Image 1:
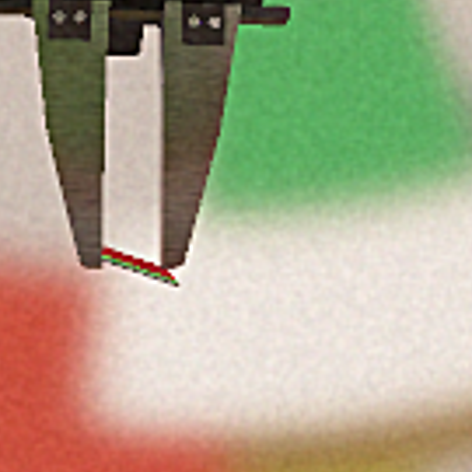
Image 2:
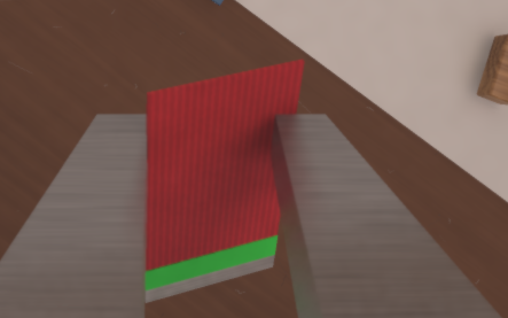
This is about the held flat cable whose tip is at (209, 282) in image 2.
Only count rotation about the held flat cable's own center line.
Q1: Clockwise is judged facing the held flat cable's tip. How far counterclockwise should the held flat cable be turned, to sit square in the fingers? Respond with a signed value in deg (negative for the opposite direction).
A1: 19

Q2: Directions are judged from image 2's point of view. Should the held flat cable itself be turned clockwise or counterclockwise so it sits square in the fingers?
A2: clockwise

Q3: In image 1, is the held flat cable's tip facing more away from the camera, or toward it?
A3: toward
